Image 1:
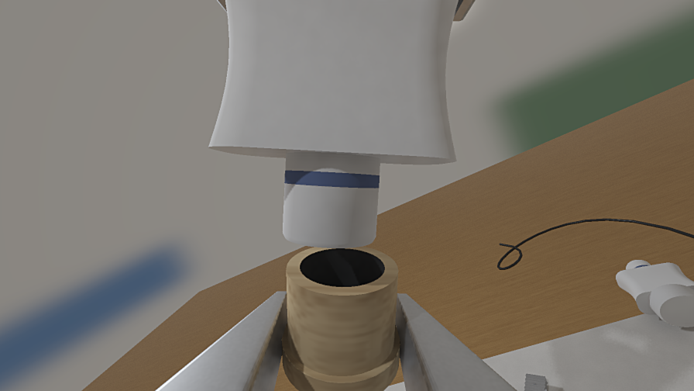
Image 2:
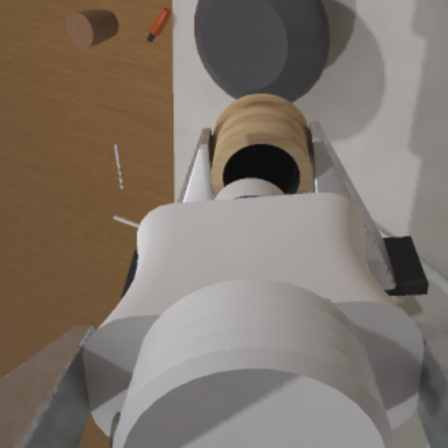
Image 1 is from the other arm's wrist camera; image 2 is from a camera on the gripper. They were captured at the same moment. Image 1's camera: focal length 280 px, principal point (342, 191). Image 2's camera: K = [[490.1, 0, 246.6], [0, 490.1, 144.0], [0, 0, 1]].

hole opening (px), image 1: (342, 264)
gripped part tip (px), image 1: (329, 237)
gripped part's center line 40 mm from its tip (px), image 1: (339, 50)
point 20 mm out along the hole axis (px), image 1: (343, 183)
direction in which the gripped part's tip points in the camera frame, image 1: [-0.05, 1.00, 0.04]
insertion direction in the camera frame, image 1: [-0.02, 0.98, 0.19]
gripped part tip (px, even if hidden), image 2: (251, 214)
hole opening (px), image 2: (261, 178)
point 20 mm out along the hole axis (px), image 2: (261, 223)
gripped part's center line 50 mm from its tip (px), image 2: (252, 356)
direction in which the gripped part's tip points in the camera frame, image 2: [0.00, -0.30, 0.95]
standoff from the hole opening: 9 mm
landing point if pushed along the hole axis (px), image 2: (251, 195)
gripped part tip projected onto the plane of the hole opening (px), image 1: (329, 274)
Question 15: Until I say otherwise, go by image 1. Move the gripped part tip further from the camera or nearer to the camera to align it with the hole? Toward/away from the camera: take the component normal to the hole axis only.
further
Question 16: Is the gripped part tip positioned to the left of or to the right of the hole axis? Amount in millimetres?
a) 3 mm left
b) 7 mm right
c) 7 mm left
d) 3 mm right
a
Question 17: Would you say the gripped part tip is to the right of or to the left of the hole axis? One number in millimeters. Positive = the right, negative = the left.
-3
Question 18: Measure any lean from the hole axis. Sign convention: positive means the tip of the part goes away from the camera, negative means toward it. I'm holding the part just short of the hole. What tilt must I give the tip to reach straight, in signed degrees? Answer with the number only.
8
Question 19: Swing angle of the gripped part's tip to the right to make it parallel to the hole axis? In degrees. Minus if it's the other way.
2
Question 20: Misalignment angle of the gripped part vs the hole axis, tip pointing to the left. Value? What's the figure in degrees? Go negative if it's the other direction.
2
